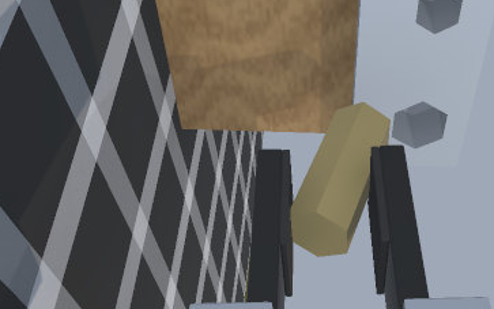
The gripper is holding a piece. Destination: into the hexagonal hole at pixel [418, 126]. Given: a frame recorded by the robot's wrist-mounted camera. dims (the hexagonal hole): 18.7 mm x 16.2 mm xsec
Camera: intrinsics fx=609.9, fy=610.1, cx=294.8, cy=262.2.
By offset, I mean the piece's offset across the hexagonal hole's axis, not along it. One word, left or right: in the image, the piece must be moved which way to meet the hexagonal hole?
right
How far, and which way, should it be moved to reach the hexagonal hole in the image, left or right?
17 mm right
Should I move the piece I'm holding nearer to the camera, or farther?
I should move it farther.
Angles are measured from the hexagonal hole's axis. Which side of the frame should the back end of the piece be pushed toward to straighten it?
Right
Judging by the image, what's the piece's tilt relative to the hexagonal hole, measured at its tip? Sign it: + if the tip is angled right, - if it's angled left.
15.9°
